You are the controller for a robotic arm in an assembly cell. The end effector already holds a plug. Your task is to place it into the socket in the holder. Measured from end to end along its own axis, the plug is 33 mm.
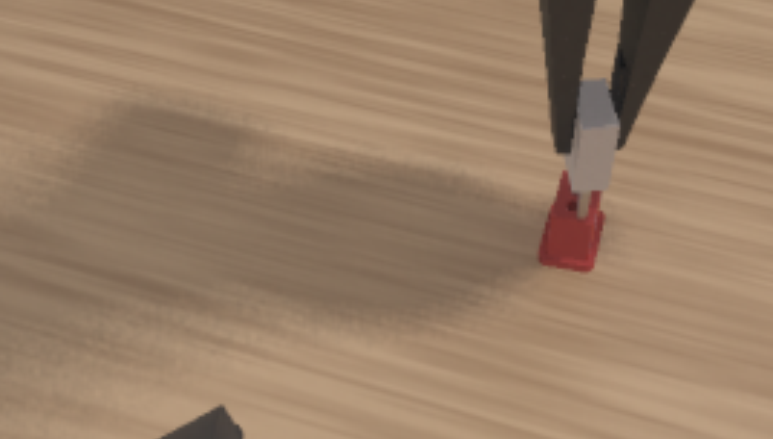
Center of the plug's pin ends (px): (578, 203)
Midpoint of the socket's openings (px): (578, 195)
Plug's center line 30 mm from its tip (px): (592, 112)
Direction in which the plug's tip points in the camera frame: [0.01, 0.55, 0.84]
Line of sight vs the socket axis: 50.2°

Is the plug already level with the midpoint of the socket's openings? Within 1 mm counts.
Yes
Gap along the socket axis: 1 mm
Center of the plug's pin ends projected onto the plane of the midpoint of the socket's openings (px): (578, 204)
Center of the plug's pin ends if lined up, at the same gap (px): (578, 193)

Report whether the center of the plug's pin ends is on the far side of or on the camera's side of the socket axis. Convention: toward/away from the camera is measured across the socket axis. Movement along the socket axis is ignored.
Camera's side

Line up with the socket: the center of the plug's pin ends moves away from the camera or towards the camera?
Away

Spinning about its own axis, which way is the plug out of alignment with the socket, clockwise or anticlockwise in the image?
It's out anticlockwise.

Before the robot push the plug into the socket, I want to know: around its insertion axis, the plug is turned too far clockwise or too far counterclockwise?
Too far counterclockwise

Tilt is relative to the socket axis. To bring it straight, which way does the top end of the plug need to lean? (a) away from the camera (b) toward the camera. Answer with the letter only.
a

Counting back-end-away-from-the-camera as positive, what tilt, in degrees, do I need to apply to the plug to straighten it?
4.8 degrees
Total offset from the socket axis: 4 mm
